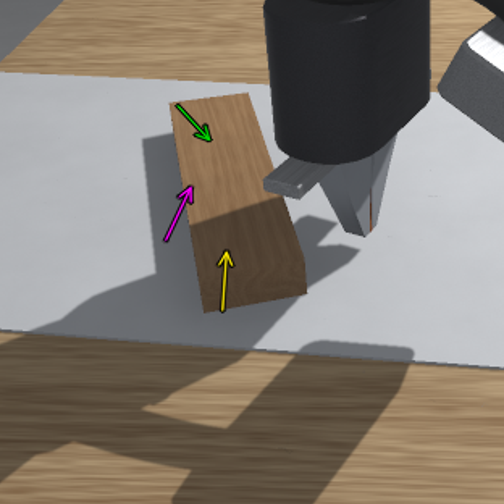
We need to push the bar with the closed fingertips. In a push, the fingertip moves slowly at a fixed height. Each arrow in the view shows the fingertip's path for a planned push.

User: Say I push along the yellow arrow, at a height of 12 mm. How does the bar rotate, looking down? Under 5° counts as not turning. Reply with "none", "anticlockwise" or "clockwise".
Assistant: none
